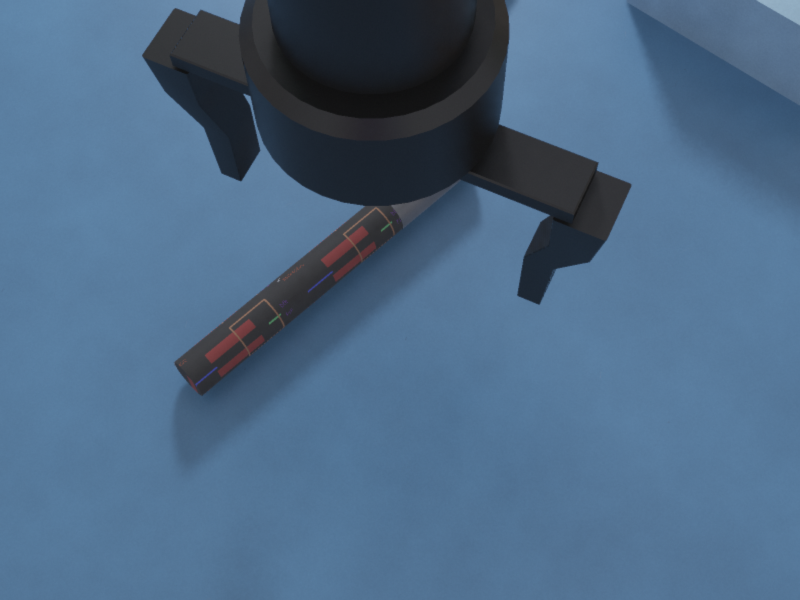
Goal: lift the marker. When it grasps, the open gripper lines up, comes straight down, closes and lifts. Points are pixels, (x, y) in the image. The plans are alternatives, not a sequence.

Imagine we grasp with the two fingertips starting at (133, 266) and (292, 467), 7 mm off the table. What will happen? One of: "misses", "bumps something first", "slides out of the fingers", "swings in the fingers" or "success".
success

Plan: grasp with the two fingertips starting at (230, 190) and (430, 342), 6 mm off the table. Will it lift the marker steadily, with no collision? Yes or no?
Yes

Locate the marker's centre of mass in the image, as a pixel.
(331, 260)
